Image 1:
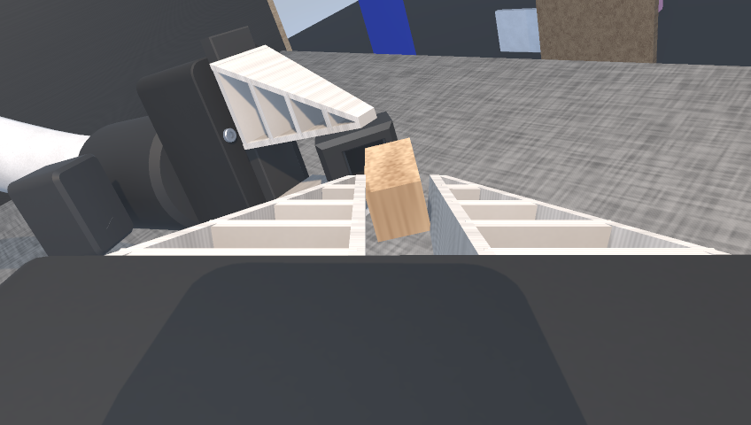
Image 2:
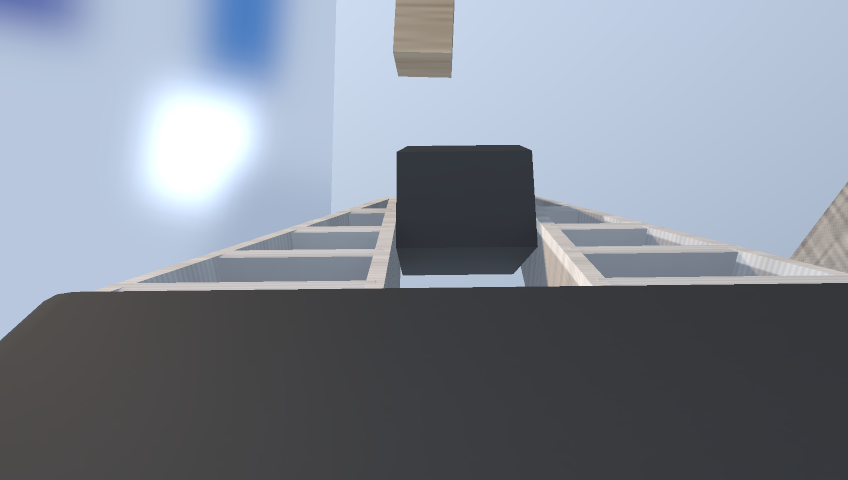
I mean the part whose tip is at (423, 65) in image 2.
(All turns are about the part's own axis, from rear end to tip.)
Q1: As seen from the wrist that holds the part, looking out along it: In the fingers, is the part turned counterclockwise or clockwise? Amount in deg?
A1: counterclockwise, 14.4°

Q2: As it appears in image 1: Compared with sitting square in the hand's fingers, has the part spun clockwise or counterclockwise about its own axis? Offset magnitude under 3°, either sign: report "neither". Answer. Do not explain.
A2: counterclockwise

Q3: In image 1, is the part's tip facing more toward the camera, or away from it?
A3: away

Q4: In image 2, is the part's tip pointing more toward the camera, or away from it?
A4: toward
